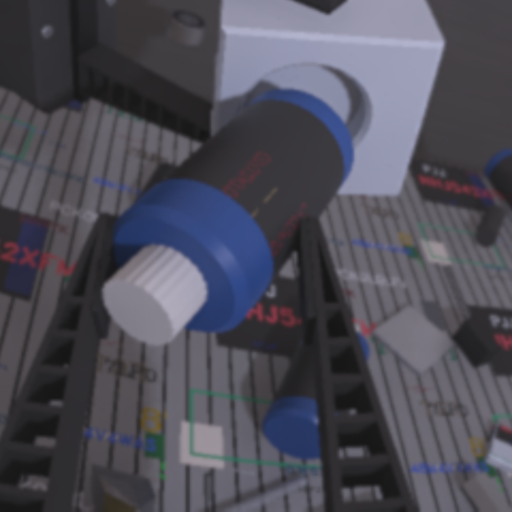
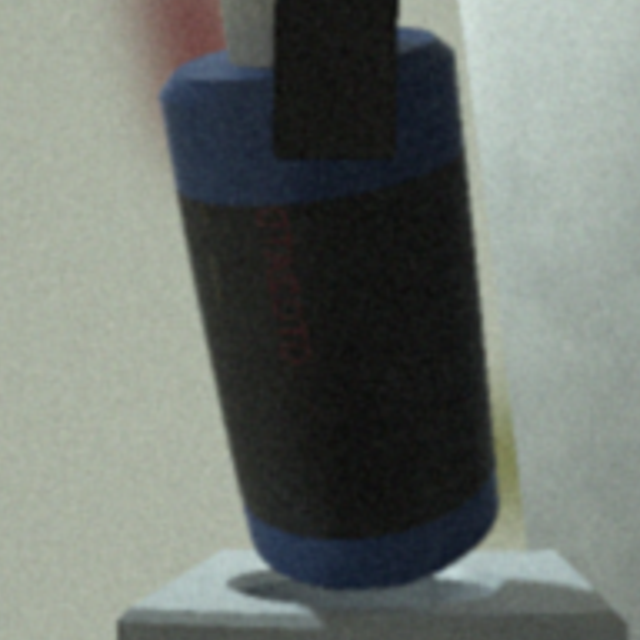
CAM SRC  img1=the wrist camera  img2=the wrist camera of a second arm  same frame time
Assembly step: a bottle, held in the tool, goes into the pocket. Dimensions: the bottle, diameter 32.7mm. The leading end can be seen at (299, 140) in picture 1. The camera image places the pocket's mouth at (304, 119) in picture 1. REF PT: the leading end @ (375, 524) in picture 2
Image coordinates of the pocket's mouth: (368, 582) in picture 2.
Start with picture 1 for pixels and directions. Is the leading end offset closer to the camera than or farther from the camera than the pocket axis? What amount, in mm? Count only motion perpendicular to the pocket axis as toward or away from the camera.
Farther, 0.7 mm
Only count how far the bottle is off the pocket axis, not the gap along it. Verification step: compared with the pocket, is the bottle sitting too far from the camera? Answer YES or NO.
YES
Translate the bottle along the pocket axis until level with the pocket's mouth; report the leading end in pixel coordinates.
(297, 121)
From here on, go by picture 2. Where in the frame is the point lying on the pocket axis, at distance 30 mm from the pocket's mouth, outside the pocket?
(368, 357)
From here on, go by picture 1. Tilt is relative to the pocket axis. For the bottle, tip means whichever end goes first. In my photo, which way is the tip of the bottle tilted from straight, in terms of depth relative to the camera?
Away from the camera
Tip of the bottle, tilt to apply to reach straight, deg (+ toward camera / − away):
13.6°
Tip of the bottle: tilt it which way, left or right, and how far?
26.7° to the left
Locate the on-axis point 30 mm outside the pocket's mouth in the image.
(313, 196)
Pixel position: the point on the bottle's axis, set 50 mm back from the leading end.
(201, 247)
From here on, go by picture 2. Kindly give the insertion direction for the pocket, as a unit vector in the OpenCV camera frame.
[0.00, 0.99, -0.11]
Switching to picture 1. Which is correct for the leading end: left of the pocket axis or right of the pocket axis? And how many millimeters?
Left, 2.0 mm
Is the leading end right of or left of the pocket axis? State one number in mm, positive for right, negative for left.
-2.0
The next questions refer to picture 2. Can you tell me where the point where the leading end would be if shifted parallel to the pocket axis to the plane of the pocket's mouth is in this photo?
(376, 584)
